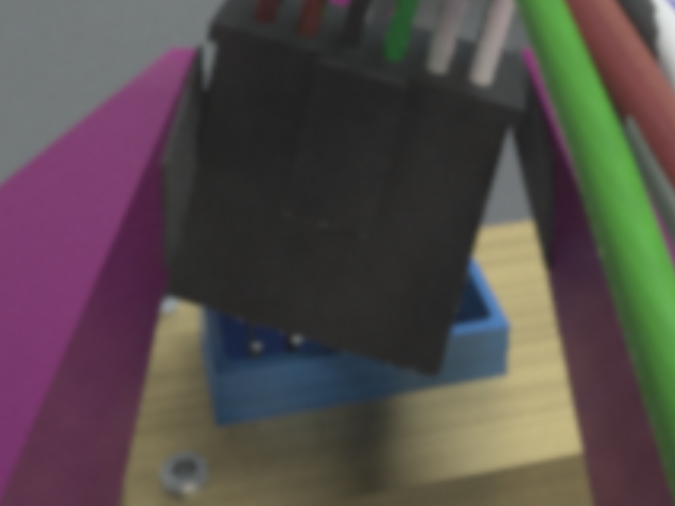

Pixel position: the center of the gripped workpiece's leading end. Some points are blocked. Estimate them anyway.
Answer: (308, 304)
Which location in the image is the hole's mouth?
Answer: (351, 304)
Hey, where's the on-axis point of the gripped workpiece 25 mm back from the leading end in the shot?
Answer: (362, 85)
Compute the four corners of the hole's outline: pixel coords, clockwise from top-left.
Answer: (210, 289), (460, 252), (495, 319), (225, 363)
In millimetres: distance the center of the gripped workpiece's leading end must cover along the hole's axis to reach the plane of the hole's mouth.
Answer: 4.5 mm
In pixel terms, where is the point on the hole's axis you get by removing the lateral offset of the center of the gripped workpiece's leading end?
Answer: (352, 268)
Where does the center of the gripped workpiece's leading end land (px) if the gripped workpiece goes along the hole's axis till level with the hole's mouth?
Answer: (307, 341)
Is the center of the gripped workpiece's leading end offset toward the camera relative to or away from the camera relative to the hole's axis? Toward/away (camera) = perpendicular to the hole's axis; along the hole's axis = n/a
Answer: Toward
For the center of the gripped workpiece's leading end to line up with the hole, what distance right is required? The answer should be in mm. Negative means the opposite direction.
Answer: 4.4
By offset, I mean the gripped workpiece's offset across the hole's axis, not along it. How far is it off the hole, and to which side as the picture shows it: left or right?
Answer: 4.4 mm to the left
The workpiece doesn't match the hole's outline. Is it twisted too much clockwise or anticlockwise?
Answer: clockwise
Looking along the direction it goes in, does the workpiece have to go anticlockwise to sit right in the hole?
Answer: Yes
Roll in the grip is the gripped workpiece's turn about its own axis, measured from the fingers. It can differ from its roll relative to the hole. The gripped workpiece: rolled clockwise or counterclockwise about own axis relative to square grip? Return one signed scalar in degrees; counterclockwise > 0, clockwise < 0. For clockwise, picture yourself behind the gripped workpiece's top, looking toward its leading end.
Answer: -9
